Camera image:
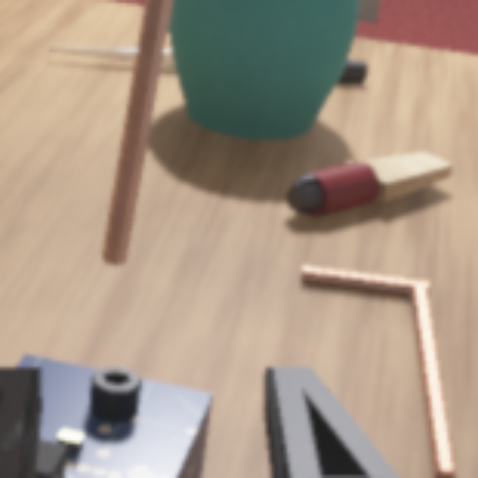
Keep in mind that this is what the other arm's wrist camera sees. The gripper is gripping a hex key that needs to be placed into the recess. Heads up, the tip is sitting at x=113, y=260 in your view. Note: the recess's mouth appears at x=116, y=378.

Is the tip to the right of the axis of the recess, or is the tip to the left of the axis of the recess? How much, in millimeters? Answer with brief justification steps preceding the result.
Tip at x=113, y=260, recess at x=116, y=378
Gap along the axis ≈ 21.1 mm
Pushed straight in, it lands at x=101, y=387
Its miss has a component of 13.8 px to the left
Scale that way ≈ 6.64 px/mm
Offset = 13.8 / 6.64 = 2.1 mm
So: 2.1 mm left
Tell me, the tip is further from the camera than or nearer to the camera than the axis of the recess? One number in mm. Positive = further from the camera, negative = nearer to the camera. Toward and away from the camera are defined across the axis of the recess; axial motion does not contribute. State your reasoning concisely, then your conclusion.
Tip at x=113, y=260, recess at x=116, y=378
Gap along the axis ≈ 21.1 mm
Pushed straight in, it lands at x=101, y=387
Its miss has a component of 9.9 px nearer to the camera
Scale that way ≈ 3.41 px/mm
Offset = 9.9 / 3.41 = 2.9 mm
So: -2.9
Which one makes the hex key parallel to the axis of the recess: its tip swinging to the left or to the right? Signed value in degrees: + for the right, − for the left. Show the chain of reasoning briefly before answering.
Tip at x=113, y=260
30 mm back along its center line: x=147, y=64
If it were straight, that would be at x=131, y=61
The difference has a component of 16.4 px to the right
At about 7.4 px/mm, that's 16.4 / 7.4 = 2.2 mm
Its upper end leans asin(2.2 / 30) = 4° that way, so its tip points to the left
So: 4
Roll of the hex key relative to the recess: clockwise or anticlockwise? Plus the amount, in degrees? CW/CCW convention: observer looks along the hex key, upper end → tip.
Can't tell exactly from this view: probably between 44° clockwise and 11° anticlockwise. I'd look again from closer, or from another side.
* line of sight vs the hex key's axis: 64°
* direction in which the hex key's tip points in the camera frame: [-0.17, 0.90, 0.41]
